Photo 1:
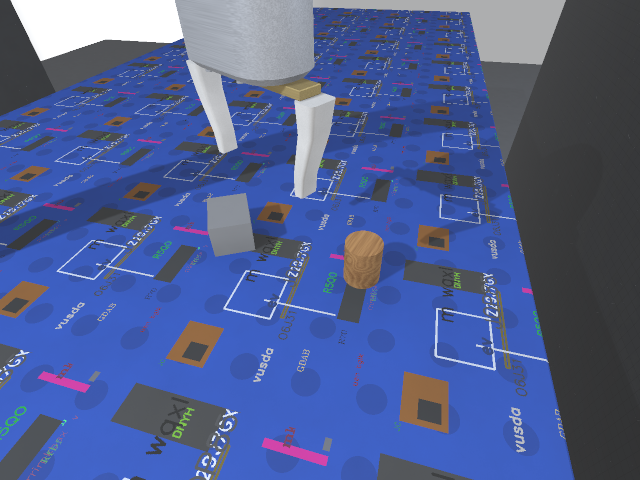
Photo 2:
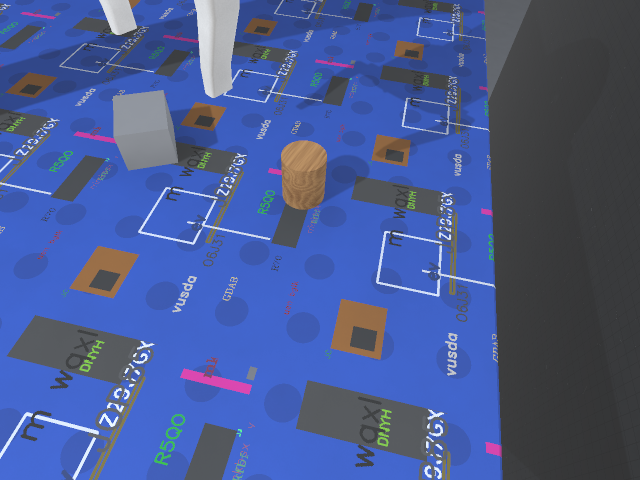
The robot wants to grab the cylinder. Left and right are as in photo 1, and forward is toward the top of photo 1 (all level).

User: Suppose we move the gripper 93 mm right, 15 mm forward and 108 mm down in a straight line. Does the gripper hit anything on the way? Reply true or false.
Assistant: false
